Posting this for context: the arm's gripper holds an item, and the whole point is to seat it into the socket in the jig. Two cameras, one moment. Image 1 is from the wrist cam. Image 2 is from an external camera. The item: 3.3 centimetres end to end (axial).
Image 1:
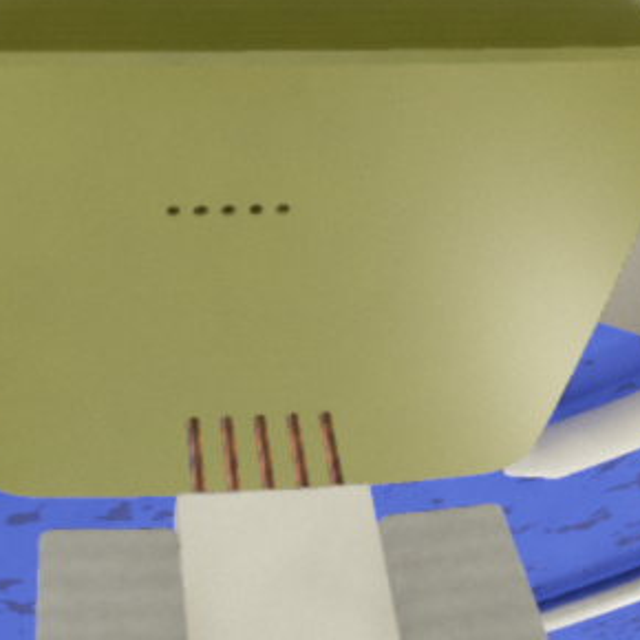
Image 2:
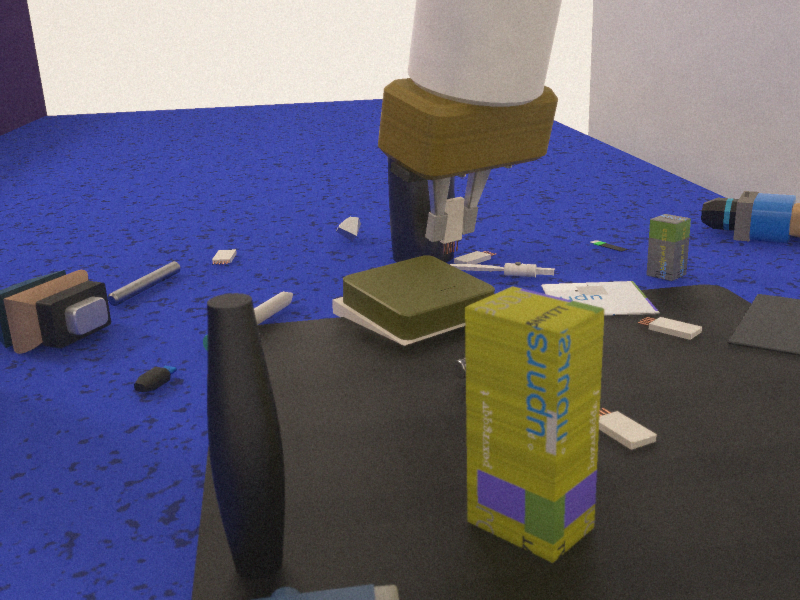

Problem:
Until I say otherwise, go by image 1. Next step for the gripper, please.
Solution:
It's lined up and straight, so guide it straight in.
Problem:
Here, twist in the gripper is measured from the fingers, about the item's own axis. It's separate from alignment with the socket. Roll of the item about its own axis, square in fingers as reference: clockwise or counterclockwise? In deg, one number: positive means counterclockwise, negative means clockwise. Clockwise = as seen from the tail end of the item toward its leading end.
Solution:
0
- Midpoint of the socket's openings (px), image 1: (228, 210)
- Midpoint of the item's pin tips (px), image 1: (259, 418)
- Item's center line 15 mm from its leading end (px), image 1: (282, 592)
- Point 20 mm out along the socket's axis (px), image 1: (254, 385)
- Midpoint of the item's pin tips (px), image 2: (450, 252)
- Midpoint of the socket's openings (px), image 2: (448, 288)
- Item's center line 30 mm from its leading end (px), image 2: (453, 204)
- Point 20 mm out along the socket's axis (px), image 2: (450, 257)
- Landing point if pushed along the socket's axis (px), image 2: (448, 288)
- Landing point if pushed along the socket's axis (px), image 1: (228, 210)
